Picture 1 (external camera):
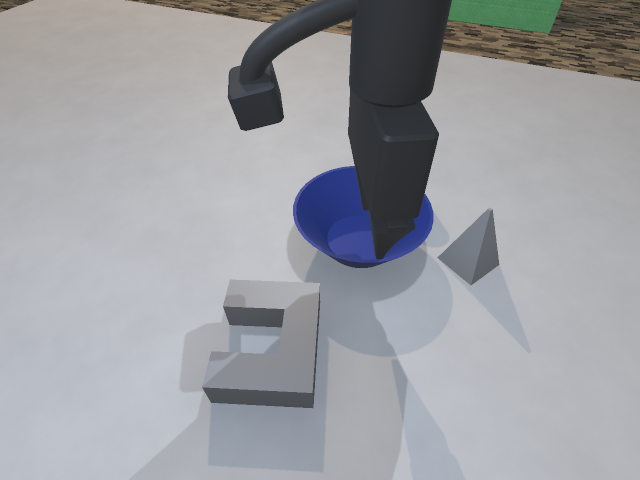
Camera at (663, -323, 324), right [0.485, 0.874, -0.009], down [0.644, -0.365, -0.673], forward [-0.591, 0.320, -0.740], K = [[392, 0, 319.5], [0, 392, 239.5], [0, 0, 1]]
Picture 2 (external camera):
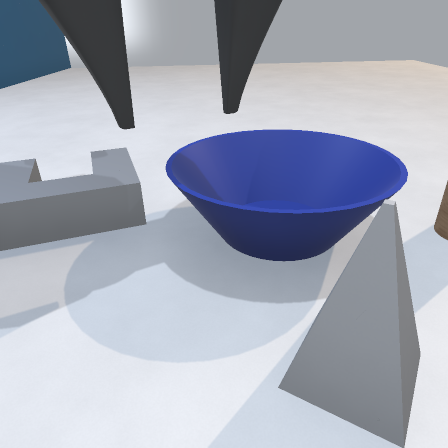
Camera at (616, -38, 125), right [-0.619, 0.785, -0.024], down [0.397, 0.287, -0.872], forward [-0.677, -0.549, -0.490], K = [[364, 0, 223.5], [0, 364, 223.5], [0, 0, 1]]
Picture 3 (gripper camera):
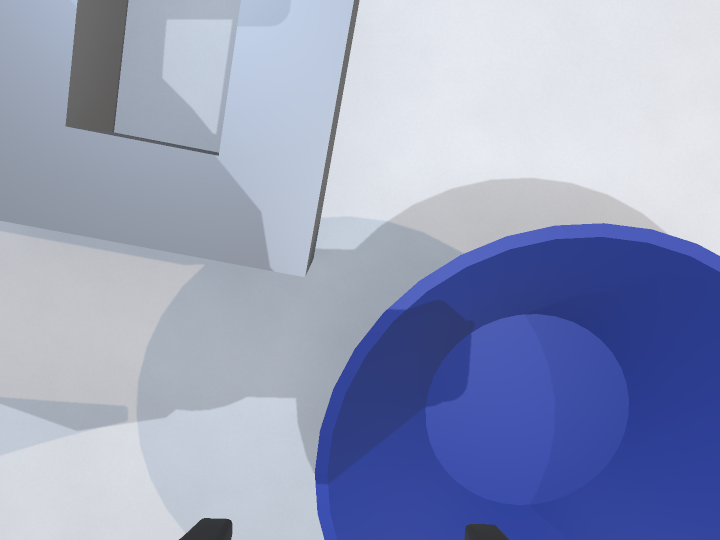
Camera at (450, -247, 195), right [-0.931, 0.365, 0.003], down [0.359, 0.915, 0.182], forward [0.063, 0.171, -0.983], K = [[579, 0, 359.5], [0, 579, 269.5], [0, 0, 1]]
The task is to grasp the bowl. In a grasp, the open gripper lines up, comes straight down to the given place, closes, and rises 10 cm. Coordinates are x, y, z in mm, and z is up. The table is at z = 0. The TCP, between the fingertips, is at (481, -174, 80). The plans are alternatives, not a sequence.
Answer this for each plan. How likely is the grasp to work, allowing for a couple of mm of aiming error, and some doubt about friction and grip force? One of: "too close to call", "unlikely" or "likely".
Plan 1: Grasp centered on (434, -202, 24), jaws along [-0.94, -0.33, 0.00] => unlikely
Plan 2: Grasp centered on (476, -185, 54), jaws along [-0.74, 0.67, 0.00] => unlikely
